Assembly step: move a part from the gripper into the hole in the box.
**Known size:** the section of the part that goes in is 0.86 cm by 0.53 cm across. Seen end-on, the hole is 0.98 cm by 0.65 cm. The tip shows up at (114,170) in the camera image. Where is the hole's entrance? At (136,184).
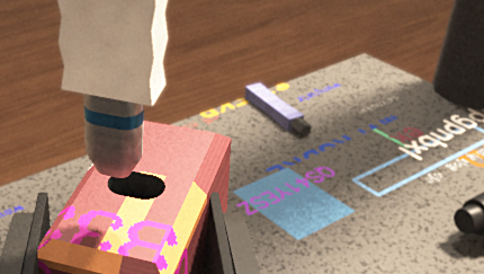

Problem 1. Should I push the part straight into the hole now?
No. Swing the part's tail end 3 degrees left, pivoting on its tip. Shift the part 3.4 mm right and 6.1 mm away from the camera. Then push it straight in.
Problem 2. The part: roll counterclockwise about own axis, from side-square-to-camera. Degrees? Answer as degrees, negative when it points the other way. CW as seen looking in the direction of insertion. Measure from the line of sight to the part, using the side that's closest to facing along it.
-20
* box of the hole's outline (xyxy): [107, 170, 165, 199]
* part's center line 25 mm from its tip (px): (113,13)
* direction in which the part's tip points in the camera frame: [-0.01, 0.78, 0.63]
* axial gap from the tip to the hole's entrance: 8.2 mm
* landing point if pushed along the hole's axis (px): (117,210)
